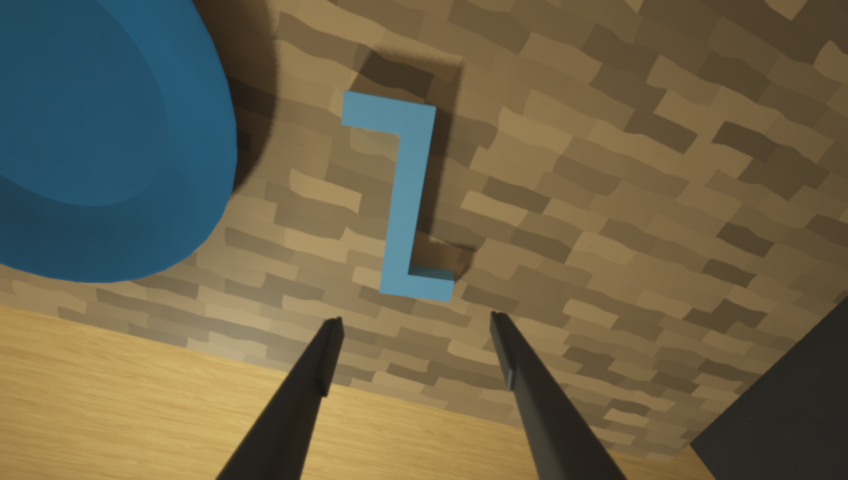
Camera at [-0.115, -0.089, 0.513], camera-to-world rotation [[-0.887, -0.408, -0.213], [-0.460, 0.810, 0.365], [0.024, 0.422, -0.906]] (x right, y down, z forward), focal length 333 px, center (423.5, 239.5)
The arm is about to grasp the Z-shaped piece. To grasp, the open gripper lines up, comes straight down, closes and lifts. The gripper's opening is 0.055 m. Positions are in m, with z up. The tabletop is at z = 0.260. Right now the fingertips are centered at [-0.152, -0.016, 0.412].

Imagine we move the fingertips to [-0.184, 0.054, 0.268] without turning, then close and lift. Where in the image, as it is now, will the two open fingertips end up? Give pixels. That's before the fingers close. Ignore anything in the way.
[380, 287] and [443, 285]

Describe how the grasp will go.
A finger hits the Z-shaped piece on the way in.

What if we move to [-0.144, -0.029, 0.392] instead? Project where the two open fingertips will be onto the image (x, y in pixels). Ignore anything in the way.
[346, 263] and [479, 258]

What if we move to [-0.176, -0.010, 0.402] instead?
[396, 339] and [525, 335]
